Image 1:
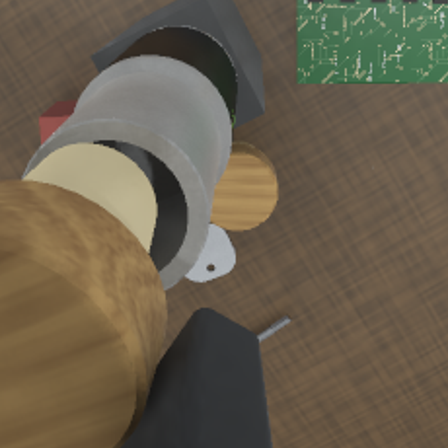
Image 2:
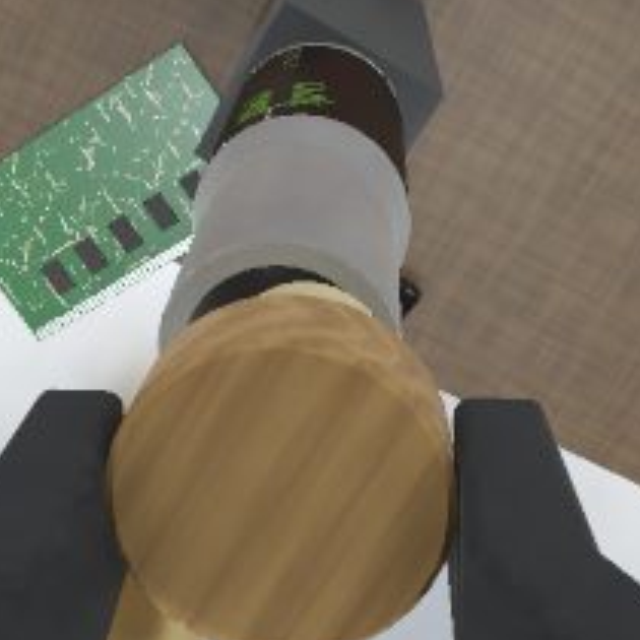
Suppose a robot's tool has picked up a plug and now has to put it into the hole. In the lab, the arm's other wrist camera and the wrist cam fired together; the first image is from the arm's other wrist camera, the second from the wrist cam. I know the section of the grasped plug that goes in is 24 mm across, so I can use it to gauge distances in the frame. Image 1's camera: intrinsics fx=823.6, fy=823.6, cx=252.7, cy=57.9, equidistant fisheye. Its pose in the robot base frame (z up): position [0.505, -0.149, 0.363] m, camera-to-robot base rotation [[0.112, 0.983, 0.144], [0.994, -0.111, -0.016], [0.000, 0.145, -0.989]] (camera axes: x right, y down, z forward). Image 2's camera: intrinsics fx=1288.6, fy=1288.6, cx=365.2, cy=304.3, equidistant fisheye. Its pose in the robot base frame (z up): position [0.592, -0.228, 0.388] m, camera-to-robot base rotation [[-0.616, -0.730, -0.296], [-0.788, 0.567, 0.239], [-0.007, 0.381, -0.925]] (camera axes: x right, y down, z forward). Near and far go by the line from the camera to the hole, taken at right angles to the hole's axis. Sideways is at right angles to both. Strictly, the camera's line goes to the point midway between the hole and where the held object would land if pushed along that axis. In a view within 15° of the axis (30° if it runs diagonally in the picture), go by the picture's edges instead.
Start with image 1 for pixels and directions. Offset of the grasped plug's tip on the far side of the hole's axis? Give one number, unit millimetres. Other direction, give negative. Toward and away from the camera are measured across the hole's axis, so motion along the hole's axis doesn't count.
-0.3
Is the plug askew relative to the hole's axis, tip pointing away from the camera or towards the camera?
Towards
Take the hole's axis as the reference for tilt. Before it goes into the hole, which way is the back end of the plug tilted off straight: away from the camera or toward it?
The back end is tilted 7° away from the camera.
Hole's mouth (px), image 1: (111, 214)
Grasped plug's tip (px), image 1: (91, 204)
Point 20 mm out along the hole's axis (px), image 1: (88, 261)
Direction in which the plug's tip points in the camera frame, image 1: [0.06, -0.25, 0.97]
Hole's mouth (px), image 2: (278, 355)
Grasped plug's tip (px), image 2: (305, 362)
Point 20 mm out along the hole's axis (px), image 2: (266, 429)
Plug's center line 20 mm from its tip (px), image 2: (295, 417)
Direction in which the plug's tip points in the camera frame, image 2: [0.01, -0.26, 0.96]
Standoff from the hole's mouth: 1.4 mm
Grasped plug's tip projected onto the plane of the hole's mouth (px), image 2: (306, 357)
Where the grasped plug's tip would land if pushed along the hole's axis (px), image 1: (93, 202)
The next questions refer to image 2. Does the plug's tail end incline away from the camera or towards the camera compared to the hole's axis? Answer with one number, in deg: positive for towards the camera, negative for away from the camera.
7
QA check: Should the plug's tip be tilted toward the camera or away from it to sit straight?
The tip should be tilted 7° toward the camera.
